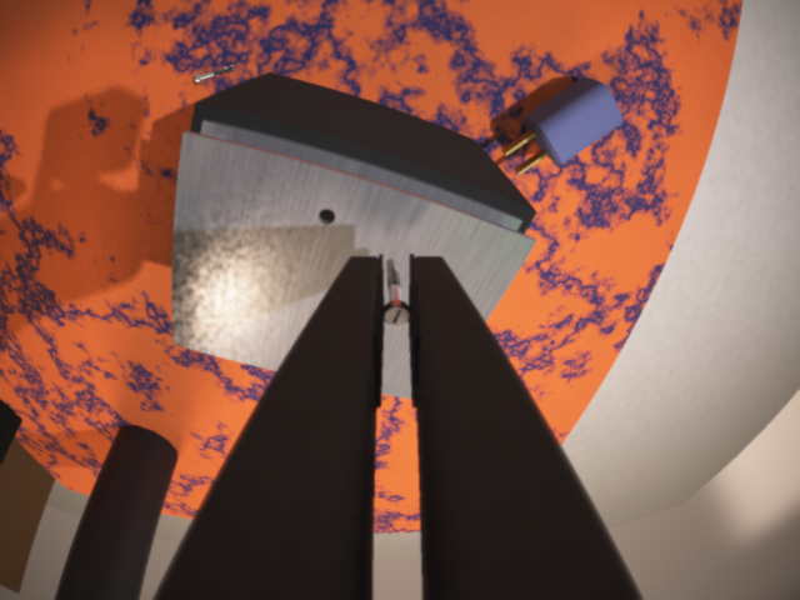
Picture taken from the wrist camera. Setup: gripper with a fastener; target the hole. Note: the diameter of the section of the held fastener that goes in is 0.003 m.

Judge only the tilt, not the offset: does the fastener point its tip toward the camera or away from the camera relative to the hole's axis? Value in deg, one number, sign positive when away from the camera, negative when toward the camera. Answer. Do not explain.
0
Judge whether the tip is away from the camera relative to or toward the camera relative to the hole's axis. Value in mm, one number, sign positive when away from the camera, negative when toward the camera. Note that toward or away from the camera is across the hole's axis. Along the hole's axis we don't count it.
7.7
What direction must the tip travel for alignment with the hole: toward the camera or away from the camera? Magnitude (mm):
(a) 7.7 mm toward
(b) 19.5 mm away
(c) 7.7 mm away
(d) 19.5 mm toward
a
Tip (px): (391, 263)
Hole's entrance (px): (326, 216)
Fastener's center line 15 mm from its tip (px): (395, 300)
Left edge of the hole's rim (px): (318, 216)
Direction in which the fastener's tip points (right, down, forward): [-0.07, -0.62, 0.78]
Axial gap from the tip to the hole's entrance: 8.9 mm
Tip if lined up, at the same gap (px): (323, 233)
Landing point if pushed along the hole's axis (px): (390, 245)
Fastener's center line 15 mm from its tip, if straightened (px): (395, 300)
